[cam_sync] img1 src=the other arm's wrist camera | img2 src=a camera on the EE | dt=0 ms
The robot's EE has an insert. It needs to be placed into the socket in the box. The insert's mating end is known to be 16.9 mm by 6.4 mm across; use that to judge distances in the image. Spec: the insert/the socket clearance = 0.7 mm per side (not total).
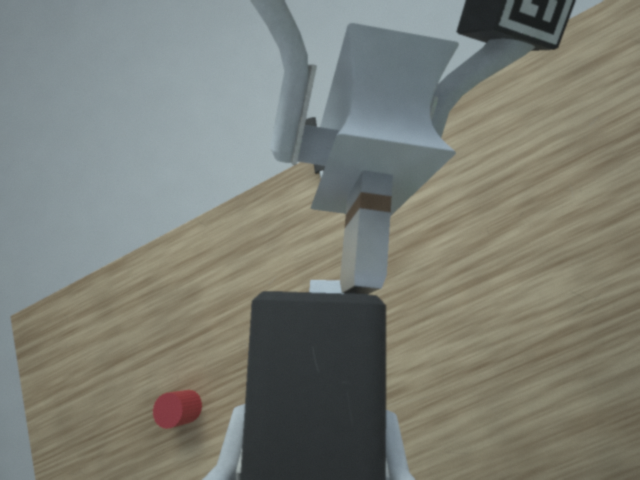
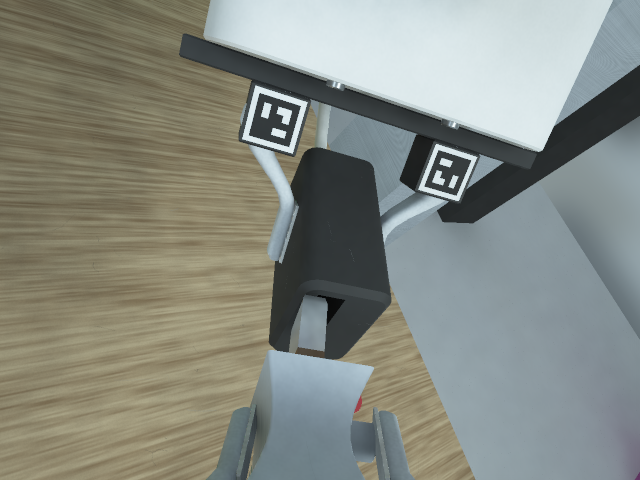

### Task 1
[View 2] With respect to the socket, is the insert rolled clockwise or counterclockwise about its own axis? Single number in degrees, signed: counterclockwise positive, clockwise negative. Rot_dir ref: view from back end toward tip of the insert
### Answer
7

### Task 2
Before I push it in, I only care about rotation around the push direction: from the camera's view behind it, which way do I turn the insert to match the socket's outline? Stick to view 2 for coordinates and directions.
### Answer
Clockwise

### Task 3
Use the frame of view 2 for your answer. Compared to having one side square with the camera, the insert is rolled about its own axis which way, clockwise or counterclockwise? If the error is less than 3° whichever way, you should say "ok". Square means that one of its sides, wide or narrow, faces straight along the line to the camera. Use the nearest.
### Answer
clockwise

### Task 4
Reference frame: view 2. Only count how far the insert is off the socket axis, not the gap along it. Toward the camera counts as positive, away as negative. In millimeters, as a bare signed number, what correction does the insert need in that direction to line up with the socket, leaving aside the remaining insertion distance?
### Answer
-4.3

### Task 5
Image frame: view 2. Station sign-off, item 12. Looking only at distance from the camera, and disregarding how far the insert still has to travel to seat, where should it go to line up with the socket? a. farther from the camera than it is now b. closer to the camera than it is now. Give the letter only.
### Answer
a

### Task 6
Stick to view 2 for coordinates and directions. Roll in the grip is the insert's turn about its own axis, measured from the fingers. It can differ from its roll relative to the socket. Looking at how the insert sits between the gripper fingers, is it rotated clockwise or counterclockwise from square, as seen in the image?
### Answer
Clockwise

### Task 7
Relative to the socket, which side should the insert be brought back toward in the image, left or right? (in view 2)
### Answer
Right

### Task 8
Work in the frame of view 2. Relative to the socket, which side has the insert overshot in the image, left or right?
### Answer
Left

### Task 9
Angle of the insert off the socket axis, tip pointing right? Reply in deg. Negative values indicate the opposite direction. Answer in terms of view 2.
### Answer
4
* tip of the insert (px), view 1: (360, 290)
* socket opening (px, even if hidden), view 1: (338, 297)
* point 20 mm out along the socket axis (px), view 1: (341, 208)
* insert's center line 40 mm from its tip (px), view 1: (373, 120)
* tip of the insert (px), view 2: (309, 310)
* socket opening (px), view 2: (320, 314)
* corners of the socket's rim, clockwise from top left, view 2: (318, 294), (345, 299), (322, 331), (297, 327)
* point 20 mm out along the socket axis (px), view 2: (321, 383)
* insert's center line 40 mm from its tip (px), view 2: (293, 473)
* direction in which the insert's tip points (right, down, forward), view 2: [0.07, -0.76, 0.64]
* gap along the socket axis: 0.13 cm
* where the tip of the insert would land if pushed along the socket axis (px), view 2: (309, 305)
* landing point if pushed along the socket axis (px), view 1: (360, 297)
